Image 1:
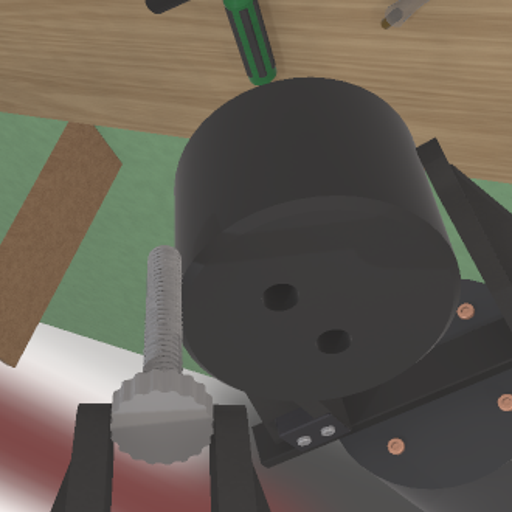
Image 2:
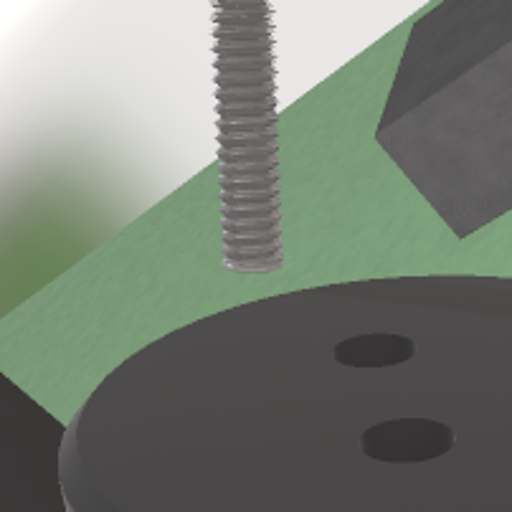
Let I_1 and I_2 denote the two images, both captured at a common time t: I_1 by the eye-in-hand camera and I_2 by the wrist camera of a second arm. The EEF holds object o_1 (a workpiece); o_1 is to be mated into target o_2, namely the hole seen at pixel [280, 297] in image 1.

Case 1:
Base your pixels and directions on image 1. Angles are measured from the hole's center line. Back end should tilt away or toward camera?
away
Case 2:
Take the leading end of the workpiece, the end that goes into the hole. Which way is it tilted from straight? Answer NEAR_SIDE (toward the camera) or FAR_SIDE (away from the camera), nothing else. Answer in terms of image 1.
FAR_SIDE
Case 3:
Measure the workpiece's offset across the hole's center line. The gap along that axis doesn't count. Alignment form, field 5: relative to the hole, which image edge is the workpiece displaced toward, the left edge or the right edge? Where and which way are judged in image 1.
Left edge
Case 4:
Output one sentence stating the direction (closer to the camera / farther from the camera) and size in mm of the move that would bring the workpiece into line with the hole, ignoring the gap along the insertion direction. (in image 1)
Move it 11.9 mm farther from the camera.
